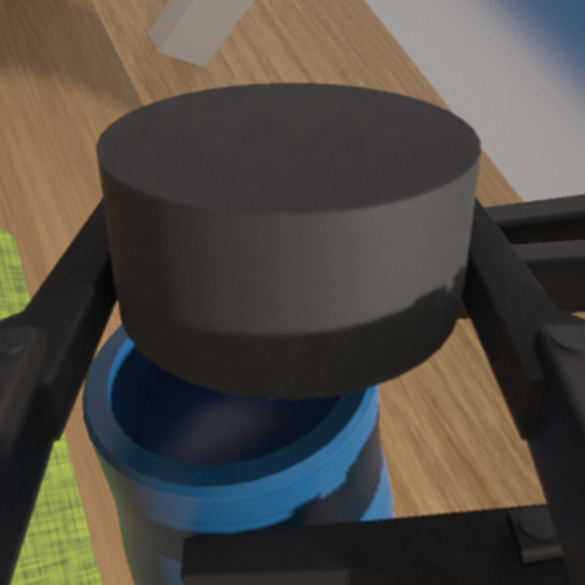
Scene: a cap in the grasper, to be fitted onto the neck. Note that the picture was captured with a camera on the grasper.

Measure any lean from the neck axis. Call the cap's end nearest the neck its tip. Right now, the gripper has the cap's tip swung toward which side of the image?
Left
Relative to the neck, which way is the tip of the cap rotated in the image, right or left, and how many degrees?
Left, 6.1 degrees
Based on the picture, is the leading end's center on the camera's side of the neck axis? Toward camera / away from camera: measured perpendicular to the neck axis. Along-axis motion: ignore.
No
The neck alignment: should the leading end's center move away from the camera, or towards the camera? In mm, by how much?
2.2 mm towards
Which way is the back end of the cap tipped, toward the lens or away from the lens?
Away from the lens
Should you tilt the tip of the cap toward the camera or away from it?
away
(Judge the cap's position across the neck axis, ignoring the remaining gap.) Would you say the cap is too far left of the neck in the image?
No
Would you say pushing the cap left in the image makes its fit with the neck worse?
No
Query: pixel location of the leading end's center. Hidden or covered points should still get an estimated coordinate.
(288, 286)
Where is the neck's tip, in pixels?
(228, 362)
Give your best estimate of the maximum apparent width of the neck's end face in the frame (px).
289
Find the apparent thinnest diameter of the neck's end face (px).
206
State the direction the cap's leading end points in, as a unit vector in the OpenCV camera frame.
[0.01, 0.89, 0.46]
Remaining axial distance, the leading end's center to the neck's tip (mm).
12.1 mm
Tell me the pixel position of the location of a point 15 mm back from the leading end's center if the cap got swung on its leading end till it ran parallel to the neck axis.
(279, 208)
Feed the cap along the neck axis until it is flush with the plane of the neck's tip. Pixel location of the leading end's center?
(295, 341)
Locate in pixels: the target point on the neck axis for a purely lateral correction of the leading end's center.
(217, 307)
